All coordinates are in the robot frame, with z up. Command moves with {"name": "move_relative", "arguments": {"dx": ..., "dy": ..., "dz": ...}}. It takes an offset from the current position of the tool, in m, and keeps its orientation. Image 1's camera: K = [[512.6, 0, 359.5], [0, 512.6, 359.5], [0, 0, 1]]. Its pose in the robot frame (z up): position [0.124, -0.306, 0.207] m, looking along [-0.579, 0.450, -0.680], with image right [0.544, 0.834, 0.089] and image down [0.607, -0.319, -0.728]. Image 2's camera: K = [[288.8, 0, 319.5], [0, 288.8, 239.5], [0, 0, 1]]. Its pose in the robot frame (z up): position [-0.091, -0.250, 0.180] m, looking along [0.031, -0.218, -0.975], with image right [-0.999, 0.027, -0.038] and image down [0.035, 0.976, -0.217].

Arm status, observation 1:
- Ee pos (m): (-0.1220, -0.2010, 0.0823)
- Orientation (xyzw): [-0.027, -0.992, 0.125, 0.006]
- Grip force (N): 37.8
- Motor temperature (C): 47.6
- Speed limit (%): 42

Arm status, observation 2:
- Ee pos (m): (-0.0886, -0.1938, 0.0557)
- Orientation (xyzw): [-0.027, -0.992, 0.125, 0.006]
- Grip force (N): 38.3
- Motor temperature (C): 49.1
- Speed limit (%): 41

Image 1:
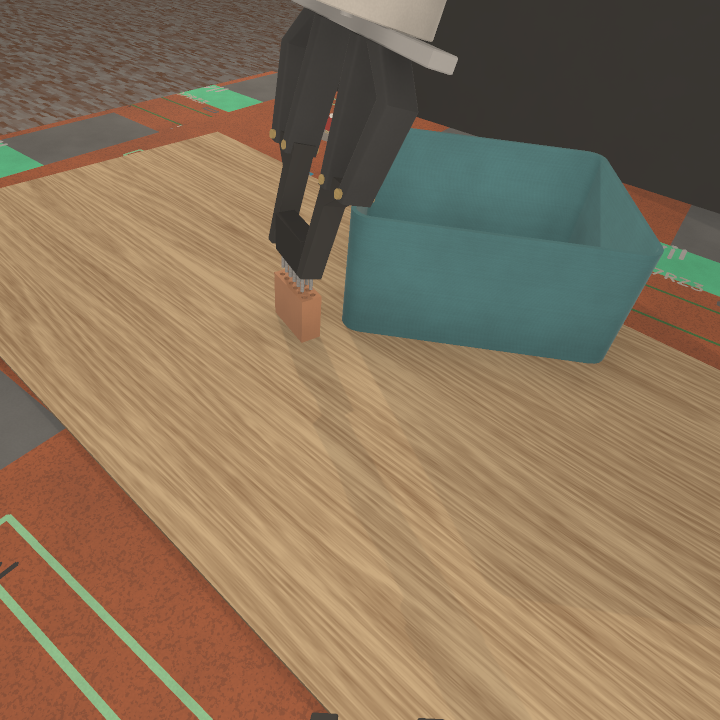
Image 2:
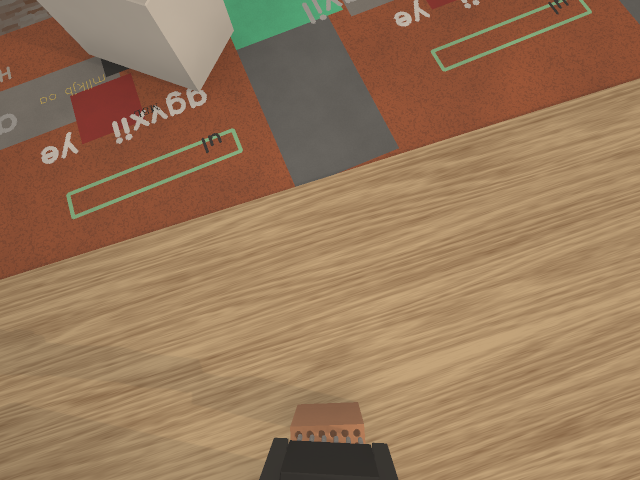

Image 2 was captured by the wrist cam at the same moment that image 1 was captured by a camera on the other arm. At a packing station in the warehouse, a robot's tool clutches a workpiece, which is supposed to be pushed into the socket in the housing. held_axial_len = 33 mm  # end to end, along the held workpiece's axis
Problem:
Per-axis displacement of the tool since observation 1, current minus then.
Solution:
(0.0334, 0.0072, -0.0266)

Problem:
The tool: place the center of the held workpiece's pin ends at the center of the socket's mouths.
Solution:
{"name": "move_relative", "arguments": {"dx": 0.0010, "dy": 0.0000, "dz": -0.0035}}

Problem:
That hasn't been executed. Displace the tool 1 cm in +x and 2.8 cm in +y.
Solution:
{"name": "move_relative", "arguments": {"dx": 0.0100, "dy": 0.0280, "dz": 0.0000}}
